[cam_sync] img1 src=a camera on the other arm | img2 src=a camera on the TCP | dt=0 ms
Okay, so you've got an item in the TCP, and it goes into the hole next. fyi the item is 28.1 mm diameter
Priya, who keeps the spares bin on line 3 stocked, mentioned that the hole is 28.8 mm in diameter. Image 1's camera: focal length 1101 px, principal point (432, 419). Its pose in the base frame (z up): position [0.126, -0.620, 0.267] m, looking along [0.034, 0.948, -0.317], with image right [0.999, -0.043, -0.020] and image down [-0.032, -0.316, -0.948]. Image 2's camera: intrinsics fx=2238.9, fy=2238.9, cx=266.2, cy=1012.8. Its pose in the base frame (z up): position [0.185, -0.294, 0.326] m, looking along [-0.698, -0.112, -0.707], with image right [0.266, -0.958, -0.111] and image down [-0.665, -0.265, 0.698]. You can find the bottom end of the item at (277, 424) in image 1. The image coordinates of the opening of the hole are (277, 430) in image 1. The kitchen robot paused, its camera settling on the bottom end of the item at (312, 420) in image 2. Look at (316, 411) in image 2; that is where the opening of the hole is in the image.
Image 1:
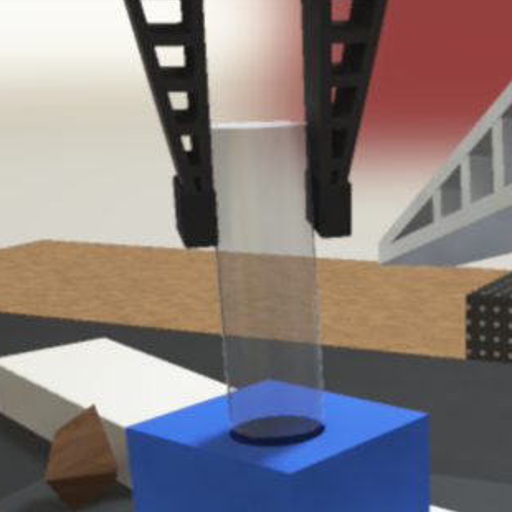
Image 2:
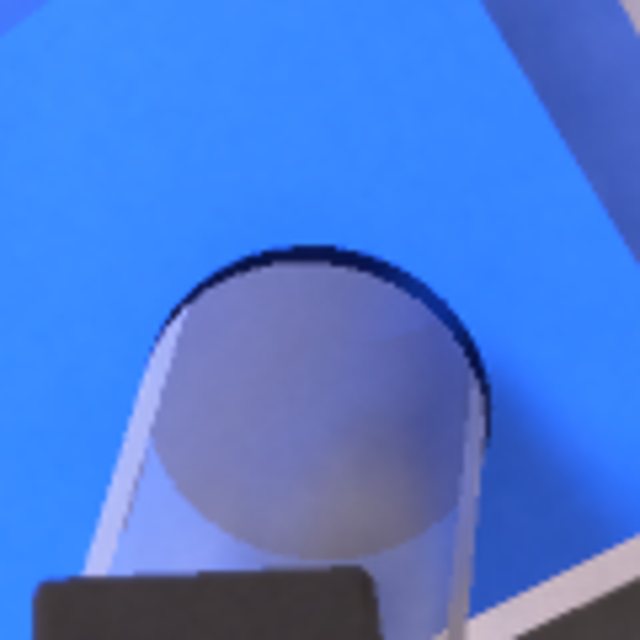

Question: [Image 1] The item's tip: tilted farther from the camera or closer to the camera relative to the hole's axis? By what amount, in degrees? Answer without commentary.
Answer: 0 degrees
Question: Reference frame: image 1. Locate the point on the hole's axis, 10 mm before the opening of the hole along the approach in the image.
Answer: (275, 398)
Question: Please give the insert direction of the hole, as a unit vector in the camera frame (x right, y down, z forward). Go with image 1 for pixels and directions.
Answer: [0.02, 0.95, 0.32]
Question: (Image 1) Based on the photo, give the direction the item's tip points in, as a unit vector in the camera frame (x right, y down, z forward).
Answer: [0.02, 0.95, 0.31]
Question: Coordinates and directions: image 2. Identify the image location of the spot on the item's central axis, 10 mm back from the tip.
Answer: (299, 485)
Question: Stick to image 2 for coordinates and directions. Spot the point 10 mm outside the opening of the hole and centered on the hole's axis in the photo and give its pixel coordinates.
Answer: (304, 475)
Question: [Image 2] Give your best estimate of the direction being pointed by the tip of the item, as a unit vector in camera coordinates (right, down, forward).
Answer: [0.12, -0.70, 0.71]
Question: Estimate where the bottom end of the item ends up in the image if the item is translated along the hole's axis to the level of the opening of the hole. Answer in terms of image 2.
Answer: (314, 409)
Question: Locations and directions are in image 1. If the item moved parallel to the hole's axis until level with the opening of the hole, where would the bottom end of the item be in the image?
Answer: (278, 430)
